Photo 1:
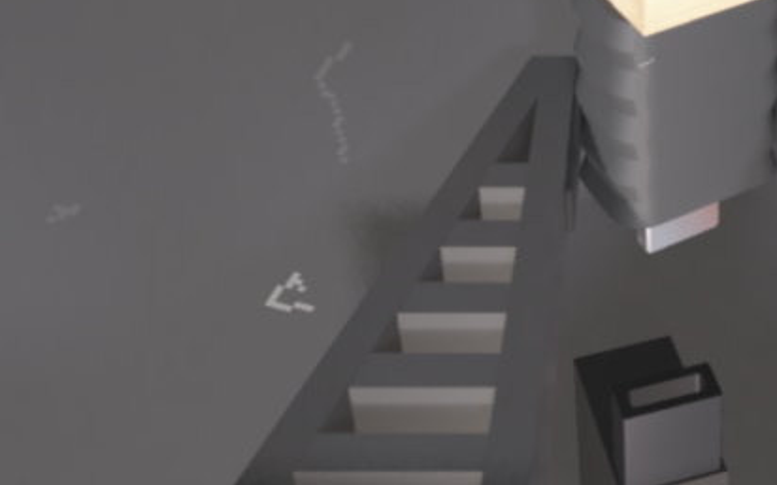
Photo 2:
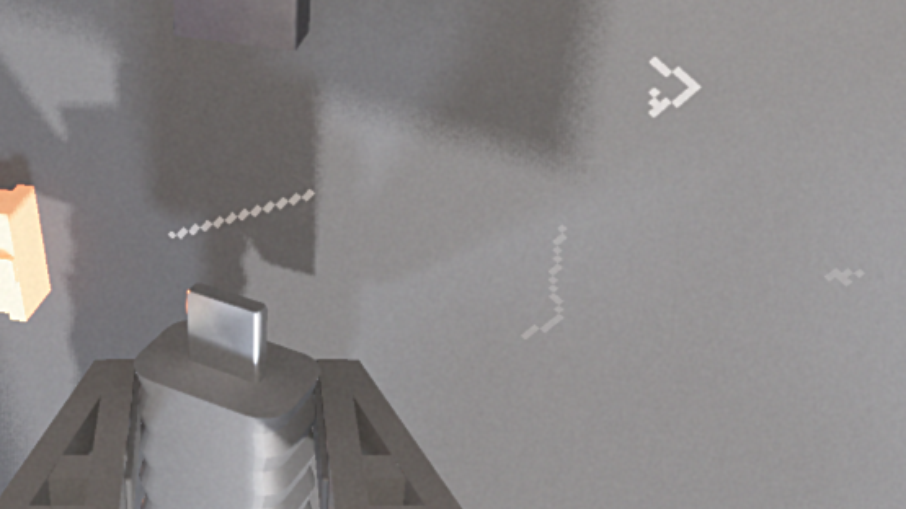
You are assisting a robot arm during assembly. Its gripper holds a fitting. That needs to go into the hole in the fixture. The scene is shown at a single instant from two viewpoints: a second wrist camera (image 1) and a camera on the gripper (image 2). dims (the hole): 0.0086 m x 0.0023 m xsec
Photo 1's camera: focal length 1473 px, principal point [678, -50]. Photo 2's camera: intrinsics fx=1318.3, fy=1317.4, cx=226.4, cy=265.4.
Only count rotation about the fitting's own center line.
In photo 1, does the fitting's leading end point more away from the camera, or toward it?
away
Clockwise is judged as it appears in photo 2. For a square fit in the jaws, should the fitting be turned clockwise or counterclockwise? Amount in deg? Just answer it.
30° counterclockwise
